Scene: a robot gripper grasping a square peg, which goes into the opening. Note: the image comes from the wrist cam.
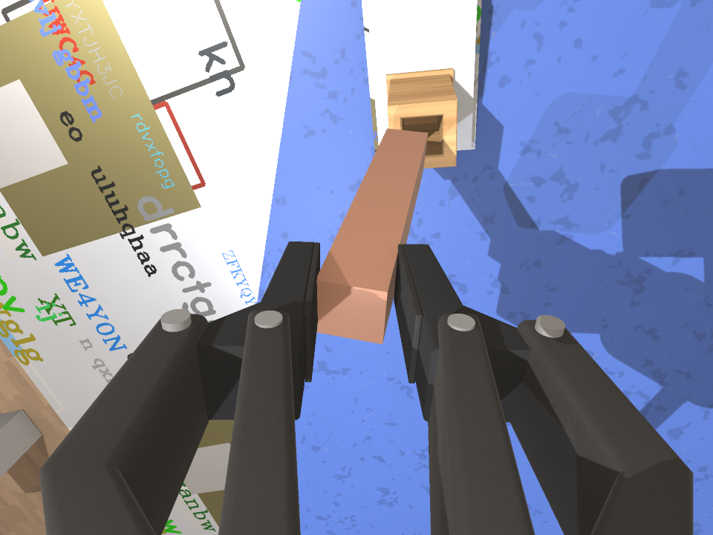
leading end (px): (405, 150)
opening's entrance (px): (422, 137)
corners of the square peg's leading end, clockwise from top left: (387, 128), (428, 132), (423, 171), (384, 166)
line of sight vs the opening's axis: 20°
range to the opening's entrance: 19.8 cm
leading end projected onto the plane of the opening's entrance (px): (405, 141)
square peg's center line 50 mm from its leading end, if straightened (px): (405, 209)
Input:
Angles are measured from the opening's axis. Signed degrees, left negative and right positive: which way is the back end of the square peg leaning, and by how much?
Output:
-7°
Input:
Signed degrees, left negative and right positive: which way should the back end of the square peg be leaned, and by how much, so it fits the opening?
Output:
+7°
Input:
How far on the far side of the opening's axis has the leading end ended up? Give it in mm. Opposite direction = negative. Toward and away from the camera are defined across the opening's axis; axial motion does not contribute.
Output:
0.9
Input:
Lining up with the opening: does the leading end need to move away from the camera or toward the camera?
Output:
toward
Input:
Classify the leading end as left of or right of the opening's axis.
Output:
left
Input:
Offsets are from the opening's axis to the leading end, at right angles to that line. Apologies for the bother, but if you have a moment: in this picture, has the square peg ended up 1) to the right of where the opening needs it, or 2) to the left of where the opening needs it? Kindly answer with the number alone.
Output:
2
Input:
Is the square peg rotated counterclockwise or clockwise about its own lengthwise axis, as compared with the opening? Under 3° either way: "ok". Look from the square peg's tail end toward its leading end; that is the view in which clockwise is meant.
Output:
clockwise
